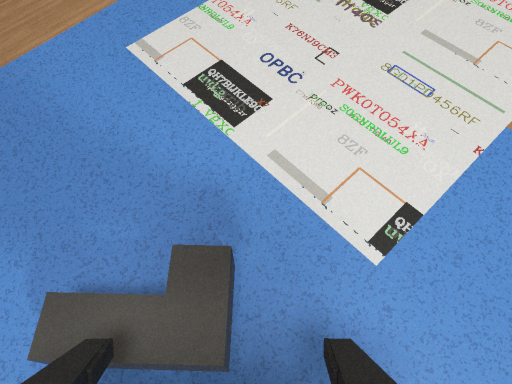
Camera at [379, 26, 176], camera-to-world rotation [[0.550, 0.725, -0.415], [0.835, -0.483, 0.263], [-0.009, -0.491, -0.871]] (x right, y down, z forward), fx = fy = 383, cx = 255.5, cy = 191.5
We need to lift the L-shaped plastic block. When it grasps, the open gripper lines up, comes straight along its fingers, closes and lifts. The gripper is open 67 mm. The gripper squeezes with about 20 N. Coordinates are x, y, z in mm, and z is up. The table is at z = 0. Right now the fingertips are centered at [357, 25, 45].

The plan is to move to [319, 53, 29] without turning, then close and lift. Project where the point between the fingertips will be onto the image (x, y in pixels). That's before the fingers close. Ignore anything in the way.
[234, 229]

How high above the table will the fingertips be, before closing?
29 mm

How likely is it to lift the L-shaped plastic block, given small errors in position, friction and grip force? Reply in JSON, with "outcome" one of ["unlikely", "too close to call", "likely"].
{"outcome": "unlikely"}
